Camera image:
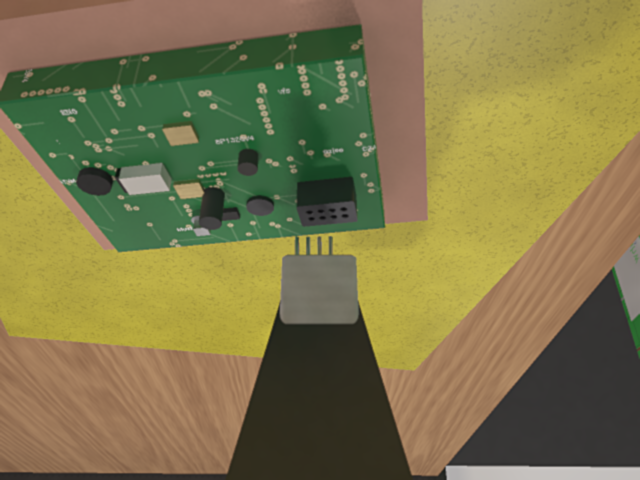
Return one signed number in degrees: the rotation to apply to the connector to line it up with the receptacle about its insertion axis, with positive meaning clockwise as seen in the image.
-9

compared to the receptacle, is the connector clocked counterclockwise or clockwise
clockwise

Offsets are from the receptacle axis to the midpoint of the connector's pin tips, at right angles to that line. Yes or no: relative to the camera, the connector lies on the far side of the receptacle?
Yes

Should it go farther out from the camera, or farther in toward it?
Farther in toward the camera, 5 mm.

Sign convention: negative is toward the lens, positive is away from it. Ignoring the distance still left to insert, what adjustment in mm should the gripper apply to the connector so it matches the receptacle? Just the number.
-5

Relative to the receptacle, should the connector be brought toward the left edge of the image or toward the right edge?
It should be brought toward the right edge.

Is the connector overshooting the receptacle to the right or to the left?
left

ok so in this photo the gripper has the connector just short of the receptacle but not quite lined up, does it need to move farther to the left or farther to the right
farther to the right

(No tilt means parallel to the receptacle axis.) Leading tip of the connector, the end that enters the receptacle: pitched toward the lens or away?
Toward the lens

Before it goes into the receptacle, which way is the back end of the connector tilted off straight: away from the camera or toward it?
The back end is tilted 3° away from the camera.

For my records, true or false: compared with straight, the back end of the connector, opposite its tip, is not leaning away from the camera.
False
